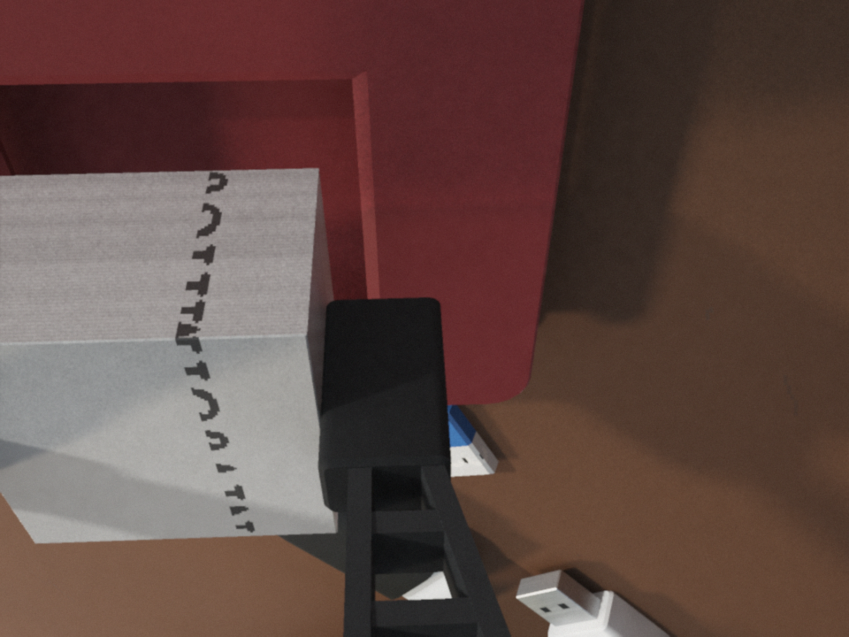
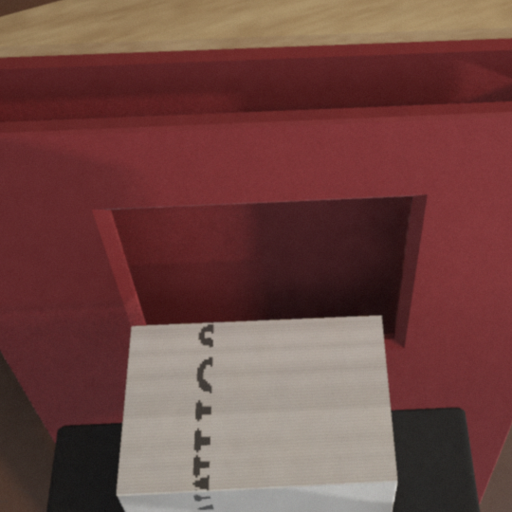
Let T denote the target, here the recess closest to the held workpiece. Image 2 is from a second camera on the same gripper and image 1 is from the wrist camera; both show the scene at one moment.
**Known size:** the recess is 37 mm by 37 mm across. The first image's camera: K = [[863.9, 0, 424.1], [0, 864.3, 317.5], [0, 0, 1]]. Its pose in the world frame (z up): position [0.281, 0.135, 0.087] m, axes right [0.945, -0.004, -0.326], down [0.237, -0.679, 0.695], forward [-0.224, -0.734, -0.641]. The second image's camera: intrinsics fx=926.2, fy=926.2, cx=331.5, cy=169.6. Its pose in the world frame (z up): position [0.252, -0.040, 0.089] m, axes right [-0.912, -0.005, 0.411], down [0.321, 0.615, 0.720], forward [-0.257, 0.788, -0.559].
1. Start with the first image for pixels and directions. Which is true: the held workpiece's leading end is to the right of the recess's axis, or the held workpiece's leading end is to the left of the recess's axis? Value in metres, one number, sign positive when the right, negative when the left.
0.0001
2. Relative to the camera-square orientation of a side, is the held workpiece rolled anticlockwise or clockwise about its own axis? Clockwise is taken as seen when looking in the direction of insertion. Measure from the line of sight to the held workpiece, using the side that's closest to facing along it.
Anticlockwise
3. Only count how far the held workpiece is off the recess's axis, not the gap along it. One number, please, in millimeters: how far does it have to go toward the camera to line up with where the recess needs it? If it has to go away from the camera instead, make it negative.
-2.8 mm
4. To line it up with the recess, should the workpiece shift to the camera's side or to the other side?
the other side
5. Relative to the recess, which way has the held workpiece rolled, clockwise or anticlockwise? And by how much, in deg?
0°
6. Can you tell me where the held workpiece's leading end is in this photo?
(186,288)
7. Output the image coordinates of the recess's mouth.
(197,231)
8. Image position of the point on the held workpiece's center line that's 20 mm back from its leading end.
(151,454)
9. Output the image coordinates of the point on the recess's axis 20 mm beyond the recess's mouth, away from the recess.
(167,368)
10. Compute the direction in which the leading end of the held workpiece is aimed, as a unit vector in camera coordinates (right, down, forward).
[-0.04, -0.73, 0.68]
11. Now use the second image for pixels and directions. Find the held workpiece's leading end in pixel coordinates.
(263,375)
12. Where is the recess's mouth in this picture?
(268,288)
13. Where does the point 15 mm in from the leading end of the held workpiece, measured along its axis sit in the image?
(264,489)
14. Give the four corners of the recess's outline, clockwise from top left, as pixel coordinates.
(107,216), (413,202), (395,344), (152,357)
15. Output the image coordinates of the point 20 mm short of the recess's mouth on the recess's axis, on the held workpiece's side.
(271,428)
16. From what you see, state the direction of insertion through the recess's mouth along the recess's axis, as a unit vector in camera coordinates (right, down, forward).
[-0.06, -0.79, 0.61]
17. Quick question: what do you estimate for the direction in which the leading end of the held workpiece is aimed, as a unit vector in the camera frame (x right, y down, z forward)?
[-0.05, -0.79, 0.62]
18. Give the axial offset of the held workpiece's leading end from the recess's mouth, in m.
0.0116 m
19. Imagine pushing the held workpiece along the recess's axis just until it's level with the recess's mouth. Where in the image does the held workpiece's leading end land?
(262,298)
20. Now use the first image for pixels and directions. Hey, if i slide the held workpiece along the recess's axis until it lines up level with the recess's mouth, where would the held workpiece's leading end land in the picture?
(202,213)
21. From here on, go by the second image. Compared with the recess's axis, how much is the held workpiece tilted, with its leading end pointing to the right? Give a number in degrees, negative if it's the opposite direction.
1
